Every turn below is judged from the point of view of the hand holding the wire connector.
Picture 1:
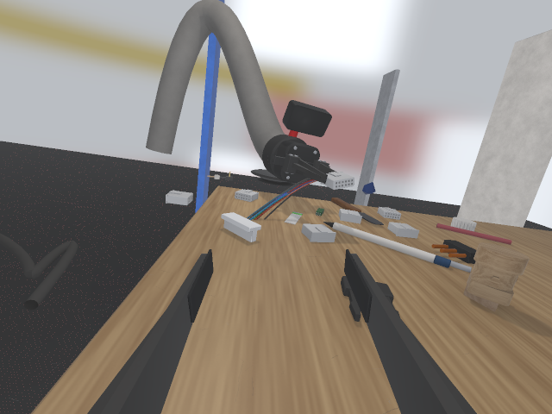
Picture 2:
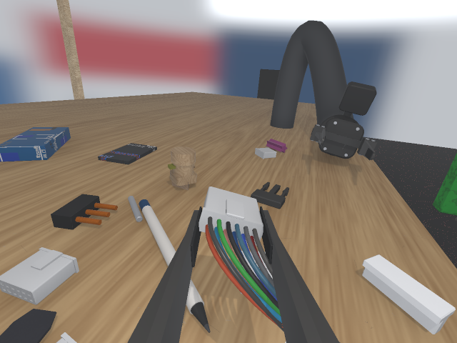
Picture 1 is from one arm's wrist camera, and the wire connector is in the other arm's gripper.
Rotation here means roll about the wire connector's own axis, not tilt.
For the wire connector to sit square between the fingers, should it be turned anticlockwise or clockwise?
anticlockwise

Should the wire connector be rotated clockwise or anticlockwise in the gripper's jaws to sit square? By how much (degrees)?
anticlockwise, 17 deg
